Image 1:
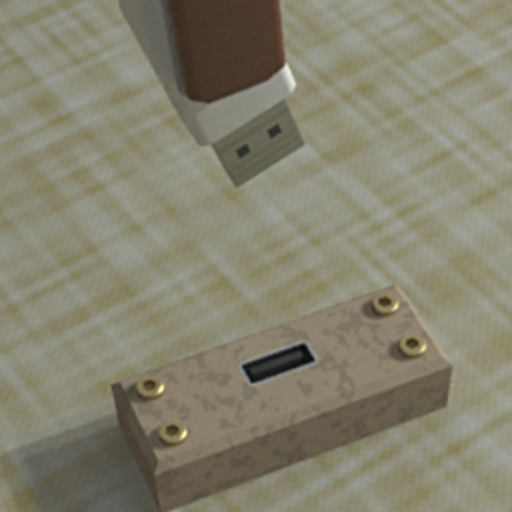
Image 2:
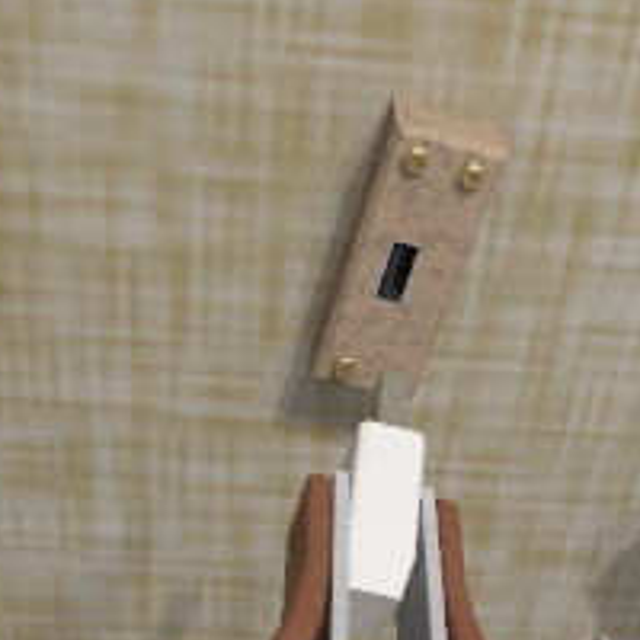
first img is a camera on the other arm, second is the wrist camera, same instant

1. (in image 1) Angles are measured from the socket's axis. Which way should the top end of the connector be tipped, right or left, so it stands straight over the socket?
It should be tipped right.
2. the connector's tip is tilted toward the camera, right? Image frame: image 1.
no
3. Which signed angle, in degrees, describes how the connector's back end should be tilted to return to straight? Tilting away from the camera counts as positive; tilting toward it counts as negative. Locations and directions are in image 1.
+5°
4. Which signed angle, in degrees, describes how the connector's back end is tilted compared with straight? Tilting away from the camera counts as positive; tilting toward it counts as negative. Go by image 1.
-5°
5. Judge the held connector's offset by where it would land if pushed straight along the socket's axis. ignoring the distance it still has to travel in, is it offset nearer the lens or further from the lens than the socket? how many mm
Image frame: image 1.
further from the lens, 4 mm
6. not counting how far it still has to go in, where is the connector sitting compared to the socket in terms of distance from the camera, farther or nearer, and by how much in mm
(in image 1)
farther, 4 mm
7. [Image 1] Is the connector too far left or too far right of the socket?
left
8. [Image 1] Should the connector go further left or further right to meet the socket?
right
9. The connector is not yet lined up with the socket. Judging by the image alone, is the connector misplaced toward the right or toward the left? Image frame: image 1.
Toward the left
